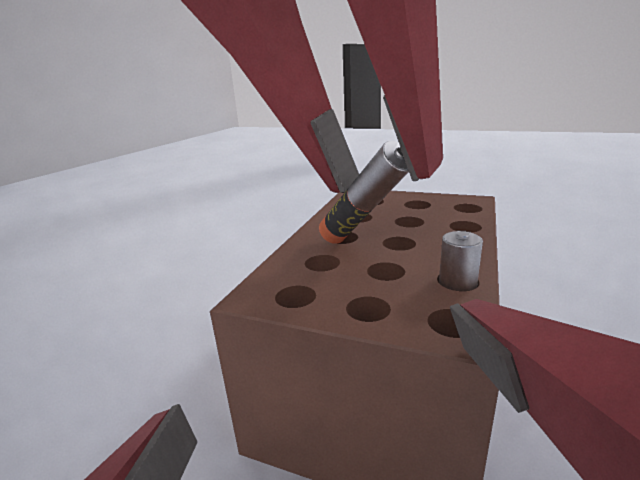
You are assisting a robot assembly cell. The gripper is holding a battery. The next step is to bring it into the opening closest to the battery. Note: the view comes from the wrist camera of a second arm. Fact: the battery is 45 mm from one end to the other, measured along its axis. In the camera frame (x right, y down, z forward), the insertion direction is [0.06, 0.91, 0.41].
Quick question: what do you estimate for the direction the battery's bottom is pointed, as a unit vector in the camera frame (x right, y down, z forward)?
[-0.40, 0.46, 0.79]

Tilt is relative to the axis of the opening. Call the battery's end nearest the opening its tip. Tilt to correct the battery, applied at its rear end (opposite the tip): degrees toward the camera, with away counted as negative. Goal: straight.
-36°

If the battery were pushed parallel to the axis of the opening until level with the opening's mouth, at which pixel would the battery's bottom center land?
(332, 239)

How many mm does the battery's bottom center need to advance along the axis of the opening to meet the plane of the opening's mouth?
3 mm

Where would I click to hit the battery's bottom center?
(331, 231)

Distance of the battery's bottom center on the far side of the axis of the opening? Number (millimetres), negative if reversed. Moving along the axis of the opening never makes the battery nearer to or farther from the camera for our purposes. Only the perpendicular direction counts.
-2

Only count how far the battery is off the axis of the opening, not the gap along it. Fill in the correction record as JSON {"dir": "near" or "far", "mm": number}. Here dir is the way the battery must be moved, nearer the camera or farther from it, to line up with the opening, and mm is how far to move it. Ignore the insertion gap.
{"dir": "far", "mm": 2}

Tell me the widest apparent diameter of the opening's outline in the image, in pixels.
31 px

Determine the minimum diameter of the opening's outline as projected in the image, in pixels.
13 px

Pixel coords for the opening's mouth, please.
(342, 237)

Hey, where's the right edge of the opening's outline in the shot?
(358, 236)

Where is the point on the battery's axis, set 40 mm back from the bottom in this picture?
(391, 163)
